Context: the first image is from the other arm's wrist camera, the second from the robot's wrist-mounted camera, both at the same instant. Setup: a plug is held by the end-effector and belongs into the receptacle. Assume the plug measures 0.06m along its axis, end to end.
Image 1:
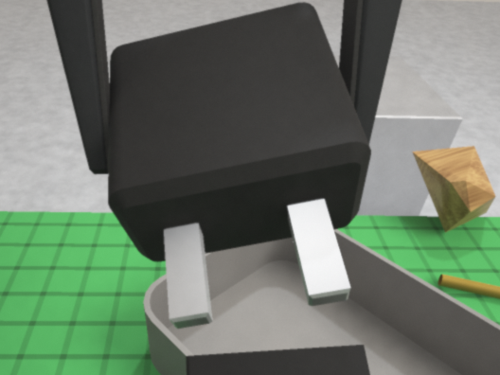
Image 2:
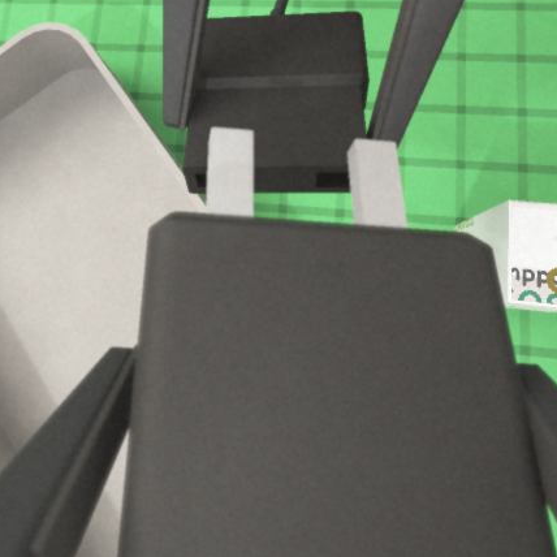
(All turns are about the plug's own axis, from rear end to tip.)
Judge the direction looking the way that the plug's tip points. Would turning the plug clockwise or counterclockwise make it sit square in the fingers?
counterclockwise
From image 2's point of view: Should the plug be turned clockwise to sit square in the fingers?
no
